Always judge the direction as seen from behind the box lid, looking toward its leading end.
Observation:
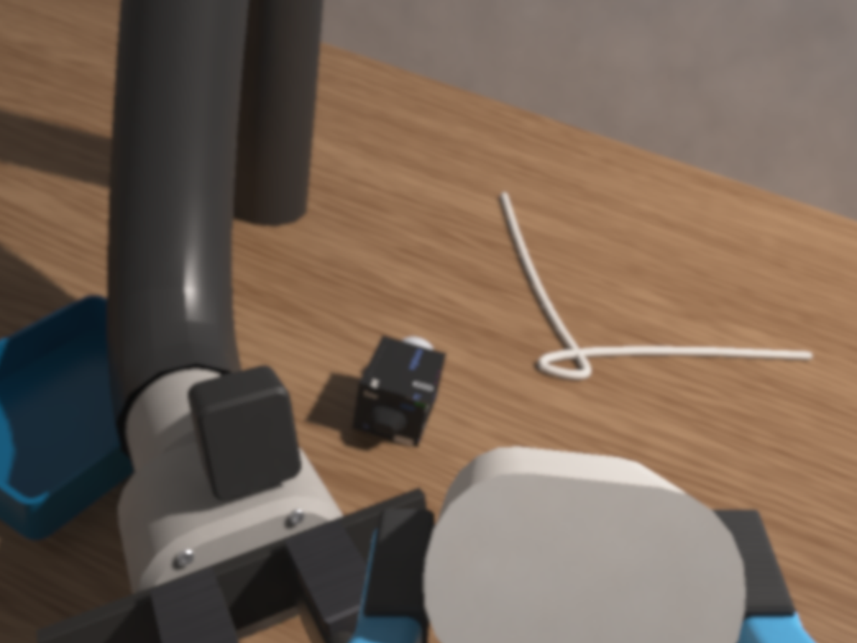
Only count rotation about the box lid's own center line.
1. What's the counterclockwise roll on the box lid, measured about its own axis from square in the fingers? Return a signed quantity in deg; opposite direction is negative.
-6
